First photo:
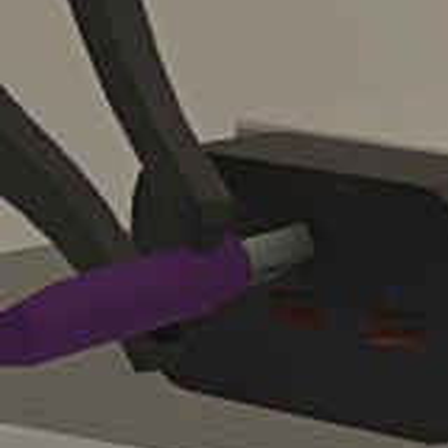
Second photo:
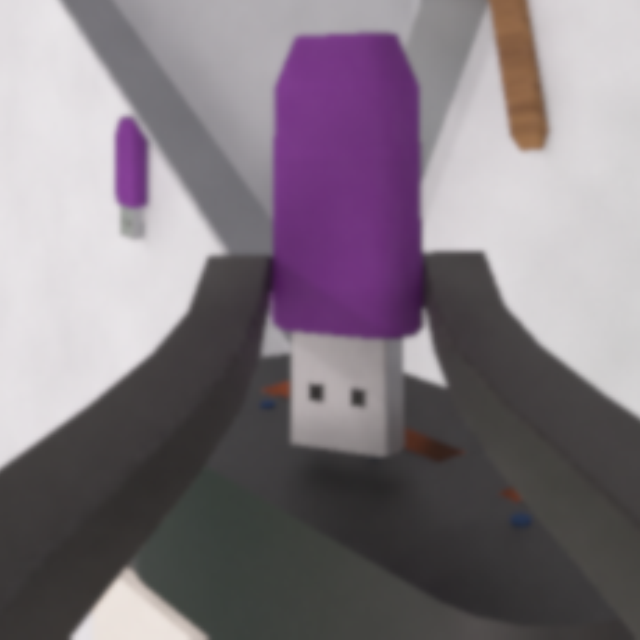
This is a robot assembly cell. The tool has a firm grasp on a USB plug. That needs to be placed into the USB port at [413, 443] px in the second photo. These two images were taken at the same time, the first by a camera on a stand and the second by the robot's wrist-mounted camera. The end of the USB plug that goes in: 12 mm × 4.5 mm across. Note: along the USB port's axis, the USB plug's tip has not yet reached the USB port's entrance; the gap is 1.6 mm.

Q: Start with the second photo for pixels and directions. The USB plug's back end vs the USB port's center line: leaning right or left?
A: Right
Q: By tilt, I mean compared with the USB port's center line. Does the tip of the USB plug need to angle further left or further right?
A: Further right
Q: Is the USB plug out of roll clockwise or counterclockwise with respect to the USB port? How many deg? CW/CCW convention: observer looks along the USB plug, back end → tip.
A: Counterclockwise, 25 deg
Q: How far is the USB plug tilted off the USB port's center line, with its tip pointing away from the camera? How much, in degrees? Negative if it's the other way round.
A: -5
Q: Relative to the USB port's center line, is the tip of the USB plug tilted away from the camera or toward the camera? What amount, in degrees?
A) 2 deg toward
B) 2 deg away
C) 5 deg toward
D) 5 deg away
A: C
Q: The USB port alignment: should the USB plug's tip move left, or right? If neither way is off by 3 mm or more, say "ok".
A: Right
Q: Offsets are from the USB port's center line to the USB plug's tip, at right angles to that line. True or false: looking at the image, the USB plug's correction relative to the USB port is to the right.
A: True
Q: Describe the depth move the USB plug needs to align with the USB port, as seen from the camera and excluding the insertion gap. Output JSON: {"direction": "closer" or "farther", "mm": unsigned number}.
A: {"direction": "farther", "mm": 4.4}
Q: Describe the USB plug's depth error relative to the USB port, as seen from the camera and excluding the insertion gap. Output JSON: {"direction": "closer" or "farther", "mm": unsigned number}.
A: {"direction": "closer", "mm": 4.4}
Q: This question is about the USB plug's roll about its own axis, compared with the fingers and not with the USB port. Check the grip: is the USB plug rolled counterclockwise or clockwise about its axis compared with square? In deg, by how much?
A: Clockwise, 29 deg
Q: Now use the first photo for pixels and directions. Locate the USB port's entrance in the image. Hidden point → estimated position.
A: (297, 309)
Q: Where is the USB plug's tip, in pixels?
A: (288, 251)
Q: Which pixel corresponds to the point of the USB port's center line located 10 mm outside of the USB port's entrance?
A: (234, 321)
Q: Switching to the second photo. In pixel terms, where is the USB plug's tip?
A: (347, 447)
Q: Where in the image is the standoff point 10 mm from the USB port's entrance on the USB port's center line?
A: (408, 350)
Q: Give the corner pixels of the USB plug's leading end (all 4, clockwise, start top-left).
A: (289, 445), (310, 435), (405, 448), (386, 459)
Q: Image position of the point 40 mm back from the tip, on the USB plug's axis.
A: (345, 74)
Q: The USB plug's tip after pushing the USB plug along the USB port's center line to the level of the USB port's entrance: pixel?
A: (347, 462)
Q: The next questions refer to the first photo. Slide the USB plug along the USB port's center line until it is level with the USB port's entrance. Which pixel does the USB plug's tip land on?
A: (298, 249)
